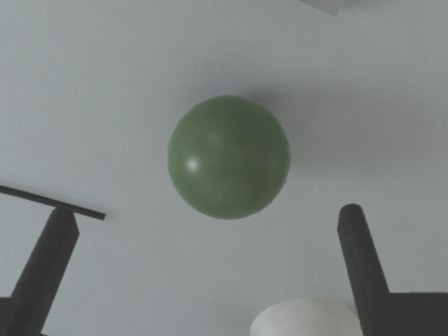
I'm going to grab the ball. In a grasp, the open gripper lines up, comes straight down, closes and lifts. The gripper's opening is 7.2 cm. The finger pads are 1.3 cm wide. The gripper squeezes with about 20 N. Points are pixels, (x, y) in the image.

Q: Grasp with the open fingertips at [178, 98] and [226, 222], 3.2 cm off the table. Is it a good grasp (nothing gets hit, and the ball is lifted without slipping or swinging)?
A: Yes
